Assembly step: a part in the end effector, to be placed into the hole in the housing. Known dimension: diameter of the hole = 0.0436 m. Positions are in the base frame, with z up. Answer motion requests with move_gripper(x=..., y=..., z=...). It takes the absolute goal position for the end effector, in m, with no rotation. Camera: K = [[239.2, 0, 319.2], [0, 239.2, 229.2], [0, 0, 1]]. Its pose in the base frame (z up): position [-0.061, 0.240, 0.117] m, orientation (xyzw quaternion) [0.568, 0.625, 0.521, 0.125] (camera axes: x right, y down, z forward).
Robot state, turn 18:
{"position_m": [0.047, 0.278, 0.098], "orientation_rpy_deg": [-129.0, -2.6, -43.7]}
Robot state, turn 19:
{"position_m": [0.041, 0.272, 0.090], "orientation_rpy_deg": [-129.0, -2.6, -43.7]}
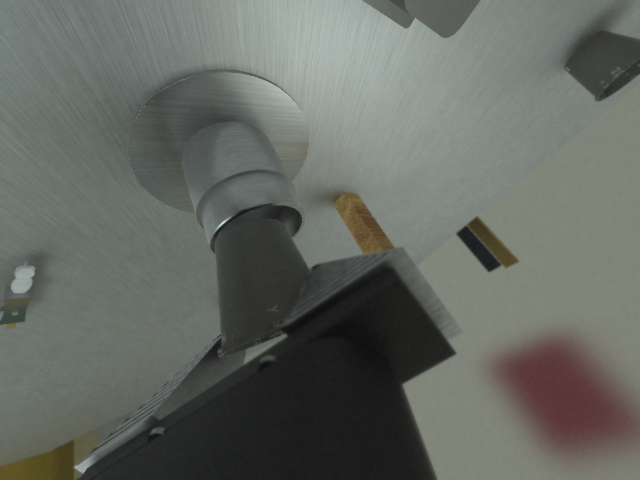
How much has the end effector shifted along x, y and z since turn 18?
[-0.006, -0.006, -0.008]
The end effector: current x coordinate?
0.041
